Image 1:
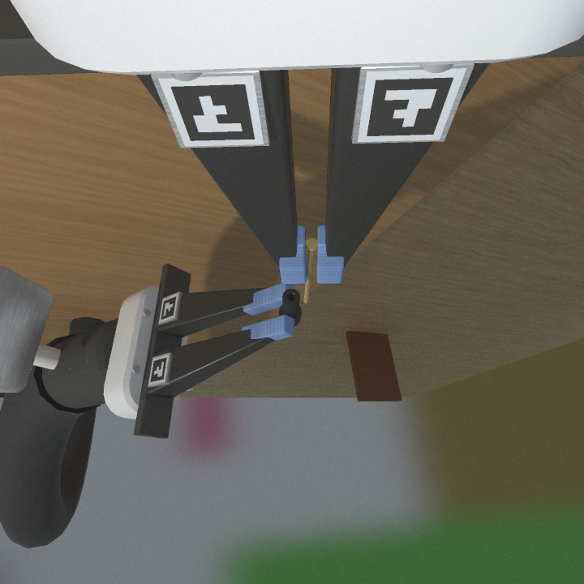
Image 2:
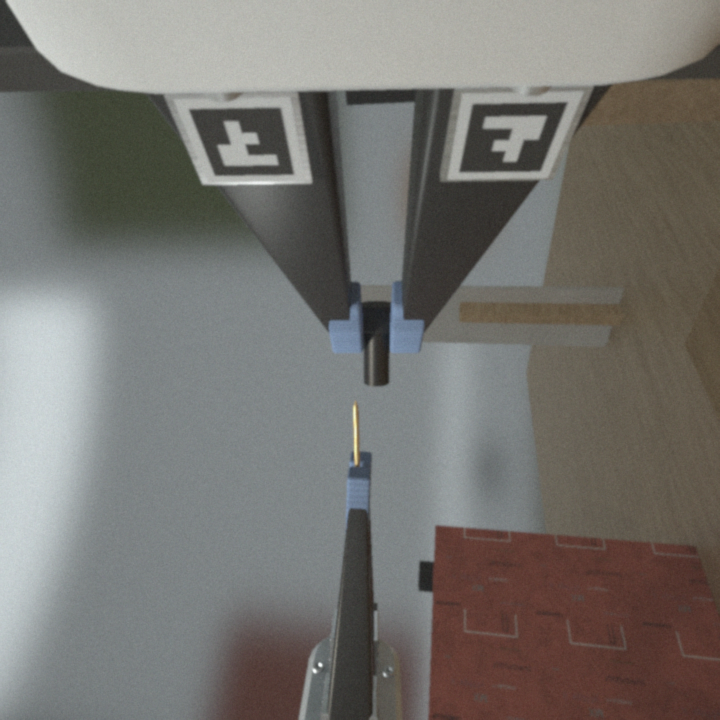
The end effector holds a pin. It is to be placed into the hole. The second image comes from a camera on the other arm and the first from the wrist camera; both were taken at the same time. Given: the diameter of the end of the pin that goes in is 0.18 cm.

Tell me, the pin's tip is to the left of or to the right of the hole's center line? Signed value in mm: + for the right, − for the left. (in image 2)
-6.6
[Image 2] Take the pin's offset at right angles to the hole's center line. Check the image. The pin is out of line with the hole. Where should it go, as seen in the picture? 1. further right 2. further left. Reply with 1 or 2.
1
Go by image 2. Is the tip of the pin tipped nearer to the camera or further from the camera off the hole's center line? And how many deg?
further, 1.0°
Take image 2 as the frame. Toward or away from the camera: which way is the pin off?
Away from the camera
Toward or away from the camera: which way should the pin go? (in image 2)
Toward the camera
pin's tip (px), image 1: [305, 303]
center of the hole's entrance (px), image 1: [291, 296]
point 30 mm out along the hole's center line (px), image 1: [293, 262]
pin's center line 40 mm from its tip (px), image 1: [310, 252]
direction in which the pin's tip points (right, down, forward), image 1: [-0.01, 0.44, 0.90]
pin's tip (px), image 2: [355, 400]
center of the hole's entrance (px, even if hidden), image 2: [376, 382]
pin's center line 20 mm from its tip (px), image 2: [357, 456]
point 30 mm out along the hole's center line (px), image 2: [376, 470]
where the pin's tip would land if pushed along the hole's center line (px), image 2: [355, 375]
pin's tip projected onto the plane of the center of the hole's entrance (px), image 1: [304, 311]
